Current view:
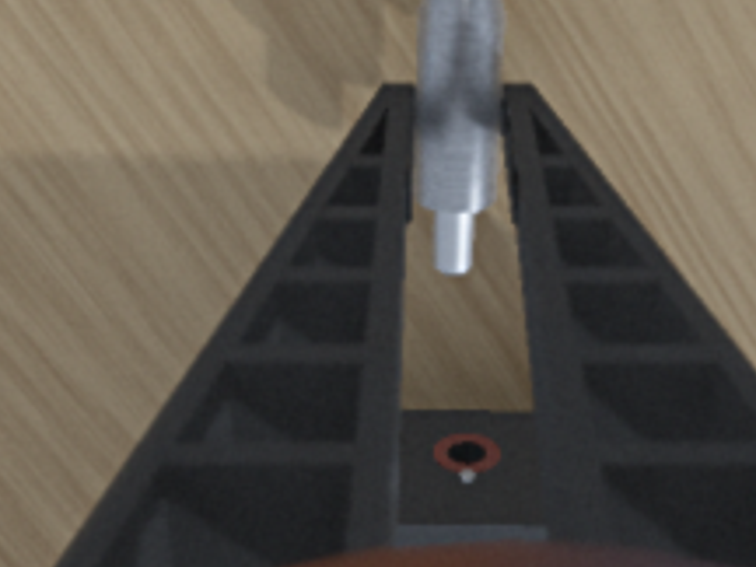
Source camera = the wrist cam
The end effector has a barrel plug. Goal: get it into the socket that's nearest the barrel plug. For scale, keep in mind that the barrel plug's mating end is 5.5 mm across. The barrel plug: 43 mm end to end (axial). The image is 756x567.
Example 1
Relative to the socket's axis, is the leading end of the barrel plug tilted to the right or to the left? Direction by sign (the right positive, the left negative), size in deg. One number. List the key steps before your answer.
Leading end at (451, 268)
30 mm back along its center line: (459, 60)
If it were straight, that would be at (456, 60)
The difference has a component of 3.7 px to the right
At about 7.79 px/mm, that's 3.7 / 7.79 = 0.5 mm
Its back end leans asin(0.5 / 30) = 1° that way, so its leading end points to the left
Final answer: -1

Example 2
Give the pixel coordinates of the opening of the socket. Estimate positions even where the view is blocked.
(466, 453)

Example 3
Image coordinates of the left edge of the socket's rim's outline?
(446, 452)

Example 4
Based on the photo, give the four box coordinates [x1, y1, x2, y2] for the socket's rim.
[446, 441, 486, 464]

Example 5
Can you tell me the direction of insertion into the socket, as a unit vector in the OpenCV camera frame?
[-0.01, 0.93, 0.37]

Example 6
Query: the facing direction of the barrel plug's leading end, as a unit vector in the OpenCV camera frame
[-0.03, 0.93, 0.37]

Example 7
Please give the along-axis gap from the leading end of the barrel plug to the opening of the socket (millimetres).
29.8

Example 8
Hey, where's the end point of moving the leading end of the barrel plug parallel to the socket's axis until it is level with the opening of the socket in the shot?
(448, 452)
